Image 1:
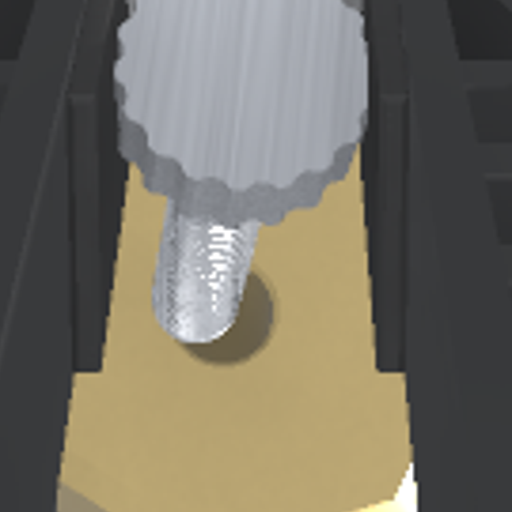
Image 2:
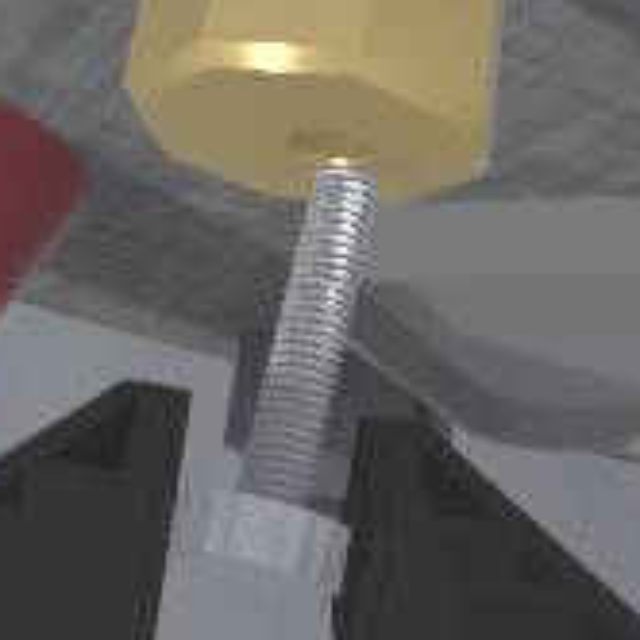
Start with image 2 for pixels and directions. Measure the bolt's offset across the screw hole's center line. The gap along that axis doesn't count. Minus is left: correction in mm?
-2 mm
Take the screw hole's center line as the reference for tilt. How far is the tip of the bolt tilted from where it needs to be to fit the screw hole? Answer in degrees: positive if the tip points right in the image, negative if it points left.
+5°
